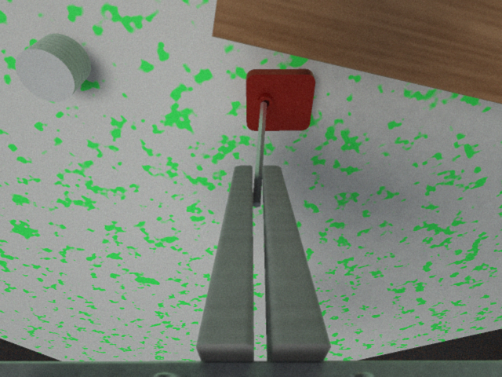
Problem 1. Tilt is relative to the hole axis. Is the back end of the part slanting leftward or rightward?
It slants leftward.
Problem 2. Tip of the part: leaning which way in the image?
Right
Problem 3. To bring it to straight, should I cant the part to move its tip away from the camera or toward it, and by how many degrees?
Tip away from the camera, 2.9°
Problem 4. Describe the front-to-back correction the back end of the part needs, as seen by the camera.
Leaning toward the camera
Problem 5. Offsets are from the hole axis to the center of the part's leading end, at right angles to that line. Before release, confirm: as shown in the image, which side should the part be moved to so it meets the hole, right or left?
Right
